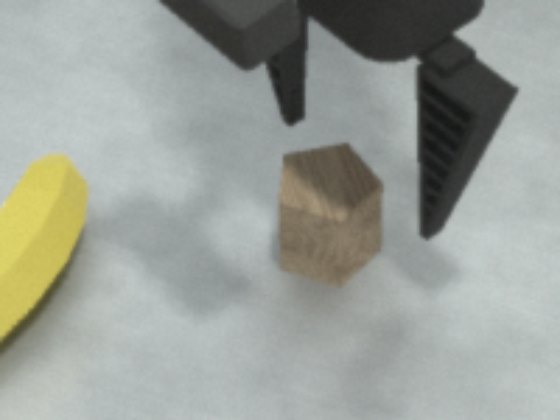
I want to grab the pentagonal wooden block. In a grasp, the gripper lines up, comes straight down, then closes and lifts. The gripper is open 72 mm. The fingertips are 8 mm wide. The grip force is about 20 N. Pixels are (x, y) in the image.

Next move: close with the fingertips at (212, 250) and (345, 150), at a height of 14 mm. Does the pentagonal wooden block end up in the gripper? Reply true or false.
false
